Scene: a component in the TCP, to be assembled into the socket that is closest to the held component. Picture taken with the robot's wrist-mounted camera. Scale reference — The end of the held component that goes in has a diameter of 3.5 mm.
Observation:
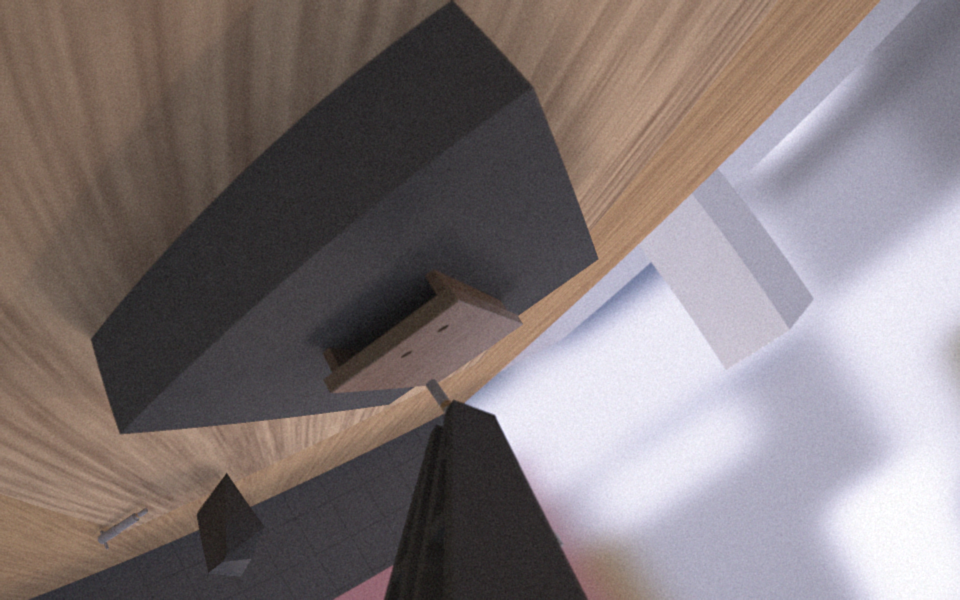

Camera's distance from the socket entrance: 15.7 cm
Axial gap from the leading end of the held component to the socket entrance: 0.011 m
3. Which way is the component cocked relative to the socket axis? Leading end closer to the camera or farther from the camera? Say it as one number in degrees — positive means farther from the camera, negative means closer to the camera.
+20
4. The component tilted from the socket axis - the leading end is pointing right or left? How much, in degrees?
Left, 3 degrees
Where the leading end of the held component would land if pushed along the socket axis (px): (412, 352)
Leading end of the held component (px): (430, 382)
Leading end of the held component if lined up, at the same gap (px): (424, 385)
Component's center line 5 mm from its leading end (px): (439, 395)
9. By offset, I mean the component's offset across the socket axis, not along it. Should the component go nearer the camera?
Yes
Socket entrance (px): (406, 354)
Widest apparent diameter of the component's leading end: 12 px
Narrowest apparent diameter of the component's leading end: 6 px
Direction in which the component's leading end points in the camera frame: [-0.54, -0.63, 0.55]
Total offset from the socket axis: 0.003 m
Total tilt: 20 degrees
